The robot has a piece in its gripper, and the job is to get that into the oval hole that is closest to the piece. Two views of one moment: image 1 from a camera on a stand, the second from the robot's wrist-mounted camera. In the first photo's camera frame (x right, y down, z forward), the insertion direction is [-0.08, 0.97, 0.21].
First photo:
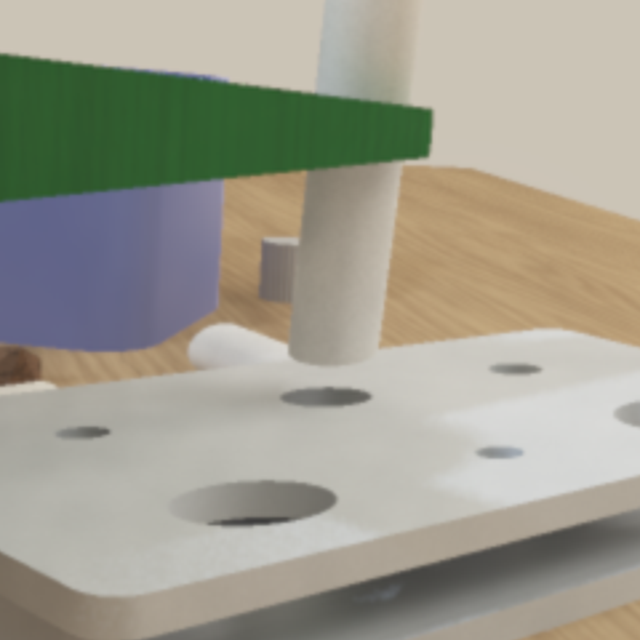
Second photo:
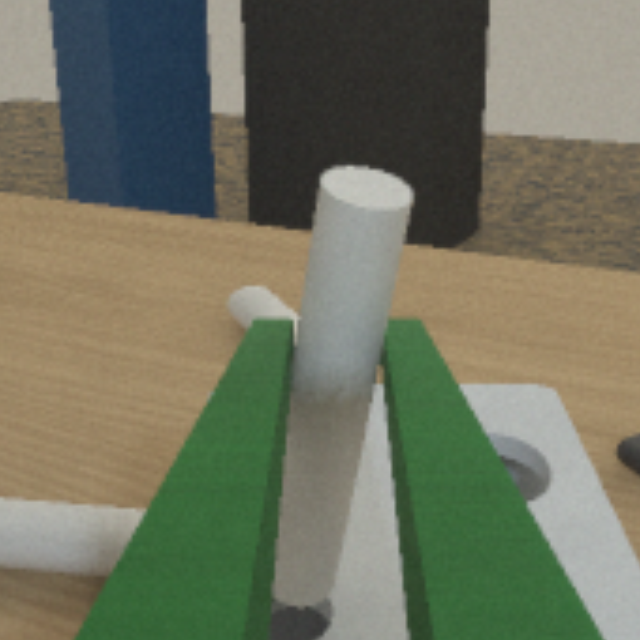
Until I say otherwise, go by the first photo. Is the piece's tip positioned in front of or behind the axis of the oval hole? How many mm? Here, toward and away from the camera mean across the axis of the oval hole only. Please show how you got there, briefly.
The first photo: tip at (333, 350), oval hole at (326, 396)
The second photo: tip at (298, 568), oval hole at (293, 612)
Let g be the gap along the axis, d the offset away from the first photo's camera, and s the offset to the right in the first photo
s ≈ 0.7 mm
In the first photo it looks 8.8 mm out along the axis: 0.97 g + 0.23 d = 8.8
In the second photo it looks 1.0 mm across the axis (right is positive): -0.68 d + 0.73 s = 1.0
Solving: g = 9.2 mm, d = -0.7 mm
So: 0.7 mm in front
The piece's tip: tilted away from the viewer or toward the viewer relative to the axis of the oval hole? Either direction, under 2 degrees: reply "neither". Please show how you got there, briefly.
If it were straight, the piece would be seen about 78° from end-on
It's seen about 68° from end-on
Its upper end leans 78 - 68 = 10° toward the viewer, so its tip points away from the viewer
So: Away
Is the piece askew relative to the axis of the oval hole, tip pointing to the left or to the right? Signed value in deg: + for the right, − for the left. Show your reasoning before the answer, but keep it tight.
Tip at (333, 350)
50 mm back along its center line: (364, 88)
If it were straight, that would be at (351, 80)
The difference has a component of 12.9 px to the right
At about 5.63 px/mm, that's 12.9 / 5.63 = 2.3 mm
Its upper end leans asin(2.3 / 50) = 3° that way, so its tip points to the left
So: -3
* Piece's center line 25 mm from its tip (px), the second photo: (319, 450)
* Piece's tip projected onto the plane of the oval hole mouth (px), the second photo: (299, 612)
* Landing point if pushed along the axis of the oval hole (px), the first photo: (330, 398)
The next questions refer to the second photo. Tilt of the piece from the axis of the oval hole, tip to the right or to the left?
Left
